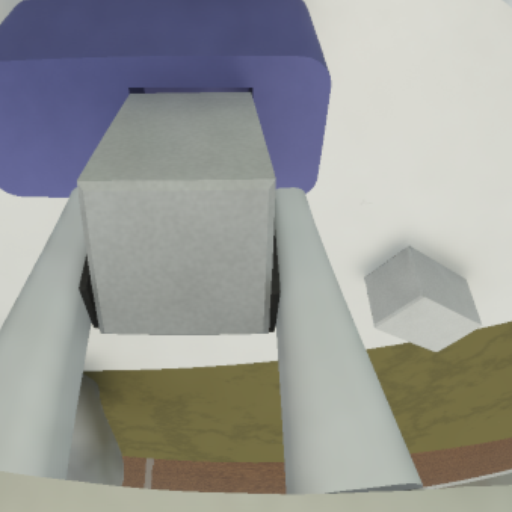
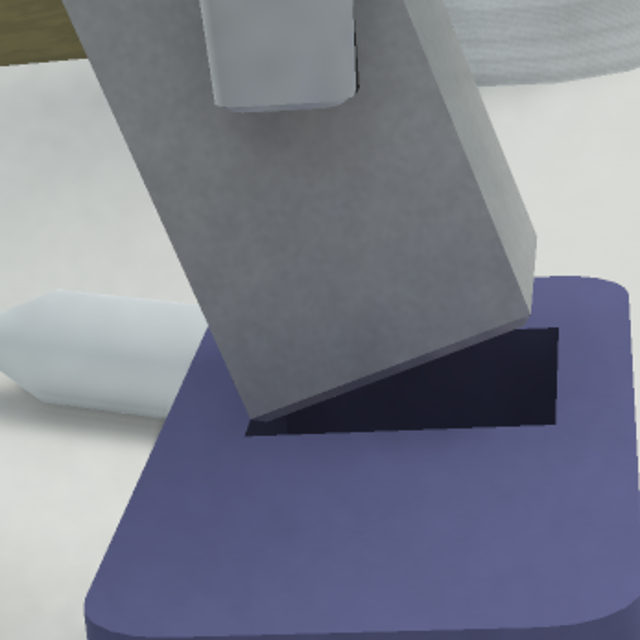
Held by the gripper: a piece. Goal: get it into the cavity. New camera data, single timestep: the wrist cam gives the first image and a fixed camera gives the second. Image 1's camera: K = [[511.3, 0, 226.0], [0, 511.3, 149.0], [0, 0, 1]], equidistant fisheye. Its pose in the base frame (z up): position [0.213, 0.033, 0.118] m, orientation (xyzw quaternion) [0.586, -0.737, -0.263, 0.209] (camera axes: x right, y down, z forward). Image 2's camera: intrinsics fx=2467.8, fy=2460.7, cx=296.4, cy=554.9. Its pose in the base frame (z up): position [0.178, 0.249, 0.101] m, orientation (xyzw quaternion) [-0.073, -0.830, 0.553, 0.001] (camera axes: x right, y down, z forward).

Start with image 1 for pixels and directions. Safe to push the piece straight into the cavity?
Not yet. Swing the piece's tail end 19 deg to the far side, pivoting on its tip. Then guide it straight in.
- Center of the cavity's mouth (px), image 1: [192, 136]
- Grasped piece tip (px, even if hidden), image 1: [191, 148]
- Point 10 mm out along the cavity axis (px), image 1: [190, 168]
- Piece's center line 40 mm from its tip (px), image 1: [180, 252]
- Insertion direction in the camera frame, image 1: [0.00, -0.63, 0.77]
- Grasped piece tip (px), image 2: [403, 334]
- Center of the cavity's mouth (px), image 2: [408, 379]
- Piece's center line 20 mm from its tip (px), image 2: [309, 113]
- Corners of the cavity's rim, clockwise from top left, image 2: [279, 339], [558, 327], [555, 424], [244, 436]
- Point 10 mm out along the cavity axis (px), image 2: [401, 264]
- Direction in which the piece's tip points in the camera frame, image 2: [0.39, 0.87, 0.30]
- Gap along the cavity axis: 4 mm
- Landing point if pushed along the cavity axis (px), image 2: [406, 379]
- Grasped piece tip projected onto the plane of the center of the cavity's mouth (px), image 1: [192, 136]
